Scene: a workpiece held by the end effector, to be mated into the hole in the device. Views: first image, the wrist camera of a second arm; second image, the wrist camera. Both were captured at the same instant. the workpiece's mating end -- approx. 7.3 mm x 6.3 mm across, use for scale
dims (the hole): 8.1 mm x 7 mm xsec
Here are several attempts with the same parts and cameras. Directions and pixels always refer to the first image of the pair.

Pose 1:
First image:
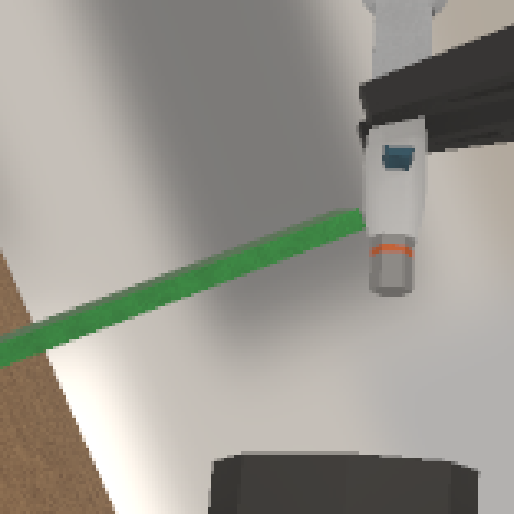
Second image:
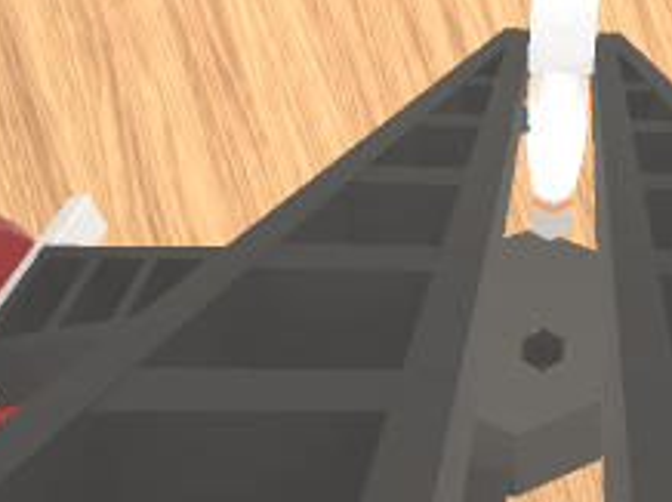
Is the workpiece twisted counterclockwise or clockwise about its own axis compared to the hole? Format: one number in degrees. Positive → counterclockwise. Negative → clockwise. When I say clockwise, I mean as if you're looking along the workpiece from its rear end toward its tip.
0
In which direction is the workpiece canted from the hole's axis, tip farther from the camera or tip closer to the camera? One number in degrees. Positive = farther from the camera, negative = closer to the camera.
0
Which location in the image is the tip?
x=390, y=291
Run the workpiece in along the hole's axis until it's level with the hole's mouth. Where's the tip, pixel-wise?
x=383, y=468

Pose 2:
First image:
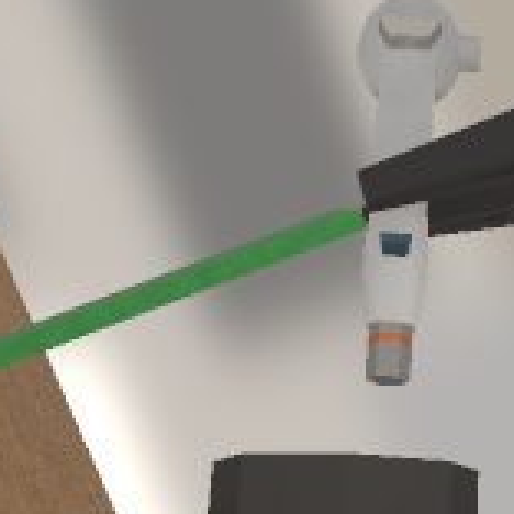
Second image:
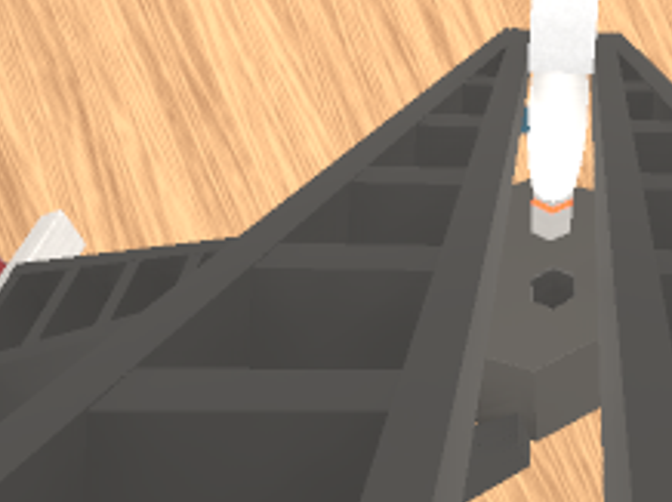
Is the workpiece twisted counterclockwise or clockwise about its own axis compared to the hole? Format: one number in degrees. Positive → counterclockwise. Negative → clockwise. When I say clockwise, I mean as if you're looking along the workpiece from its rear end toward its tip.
-4
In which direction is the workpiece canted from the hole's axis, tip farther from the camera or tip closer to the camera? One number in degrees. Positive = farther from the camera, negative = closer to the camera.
-4
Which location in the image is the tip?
x=387, y=380
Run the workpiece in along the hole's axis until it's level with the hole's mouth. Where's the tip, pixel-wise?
x=383, y=468

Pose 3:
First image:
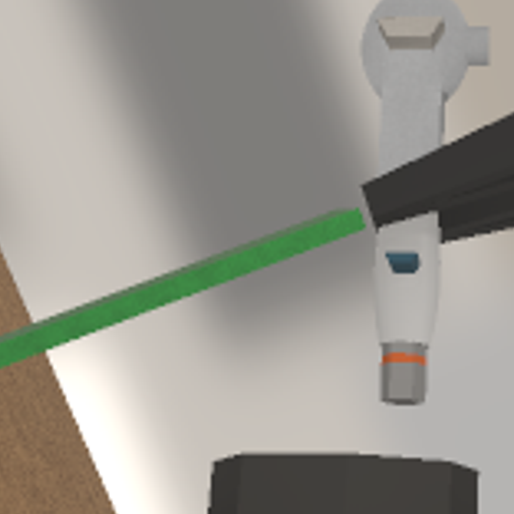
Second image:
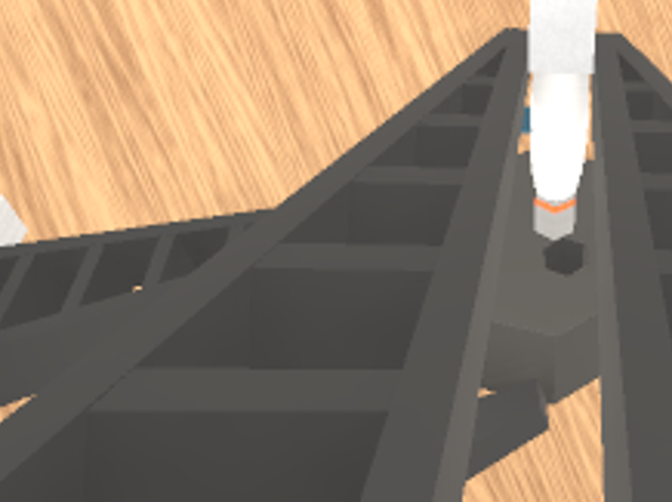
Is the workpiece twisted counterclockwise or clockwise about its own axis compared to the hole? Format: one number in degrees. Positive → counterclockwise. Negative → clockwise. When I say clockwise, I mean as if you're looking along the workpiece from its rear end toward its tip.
-10
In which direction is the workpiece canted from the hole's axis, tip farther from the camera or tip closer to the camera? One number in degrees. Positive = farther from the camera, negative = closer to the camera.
0
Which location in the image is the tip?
x=402, y=402
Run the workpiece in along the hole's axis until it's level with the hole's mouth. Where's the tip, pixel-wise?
x=400, y=468

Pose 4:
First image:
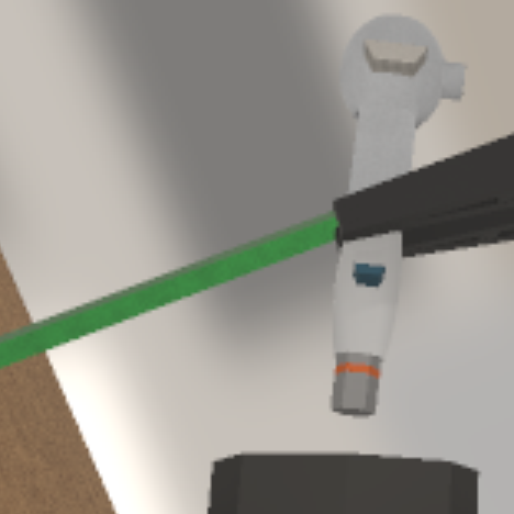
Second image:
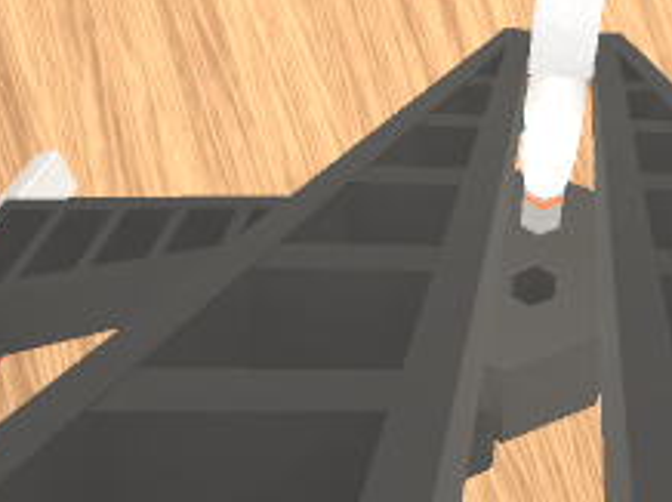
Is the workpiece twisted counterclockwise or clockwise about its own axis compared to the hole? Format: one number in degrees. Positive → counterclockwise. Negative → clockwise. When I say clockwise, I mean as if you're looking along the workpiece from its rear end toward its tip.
0
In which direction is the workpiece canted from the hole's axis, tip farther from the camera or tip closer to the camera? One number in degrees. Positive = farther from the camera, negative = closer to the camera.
-3
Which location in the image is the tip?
x=352, y=412
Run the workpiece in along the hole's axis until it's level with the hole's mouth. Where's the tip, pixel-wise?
x=349, y=467

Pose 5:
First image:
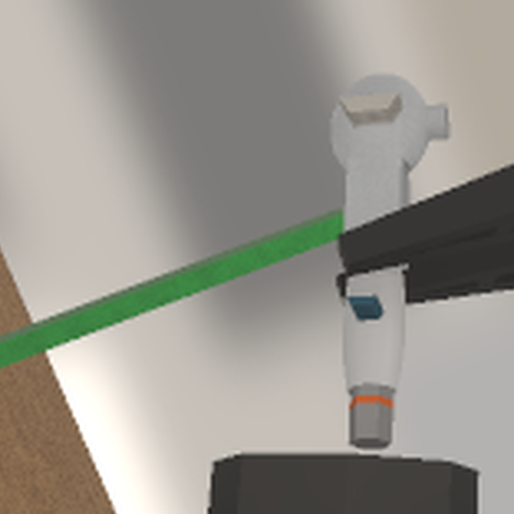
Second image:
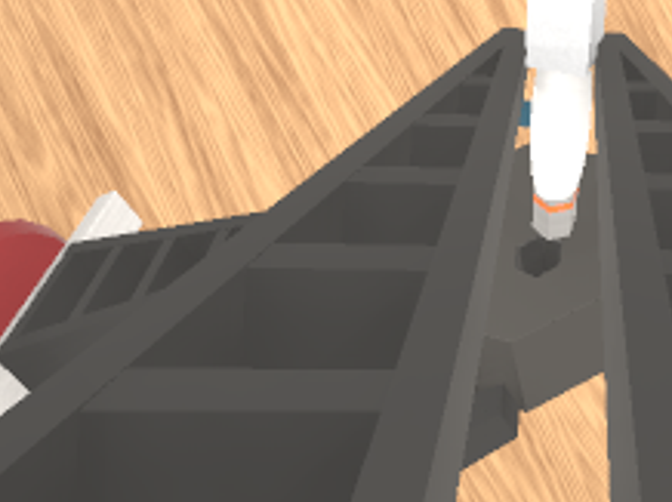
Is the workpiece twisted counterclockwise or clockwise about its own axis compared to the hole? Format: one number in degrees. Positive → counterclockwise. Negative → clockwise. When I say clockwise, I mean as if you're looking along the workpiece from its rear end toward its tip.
-14
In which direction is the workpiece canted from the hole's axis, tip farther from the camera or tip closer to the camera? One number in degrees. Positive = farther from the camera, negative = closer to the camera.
-11
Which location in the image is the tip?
x=370, y=444
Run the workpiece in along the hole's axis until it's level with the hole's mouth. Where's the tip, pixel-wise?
x=369, y=469

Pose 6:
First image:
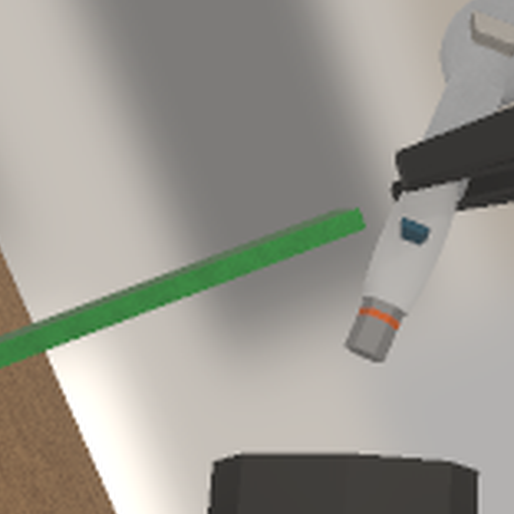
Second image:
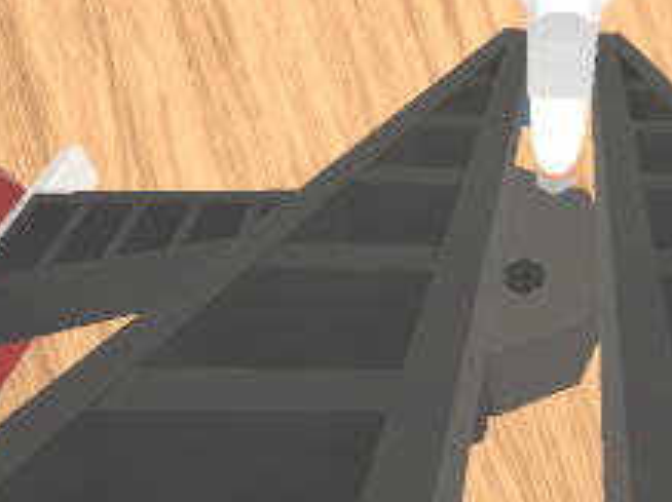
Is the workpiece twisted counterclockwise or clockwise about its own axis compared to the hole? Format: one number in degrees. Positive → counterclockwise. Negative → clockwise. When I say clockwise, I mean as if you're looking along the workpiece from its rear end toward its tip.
0
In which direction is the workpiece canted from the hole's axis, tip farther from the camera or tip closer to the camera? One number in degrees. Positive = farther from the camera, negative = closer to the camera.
0
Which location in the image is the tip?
x=363, y=354
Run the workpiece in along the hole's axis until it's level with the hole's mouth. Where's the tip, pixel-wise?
x=358, y=470
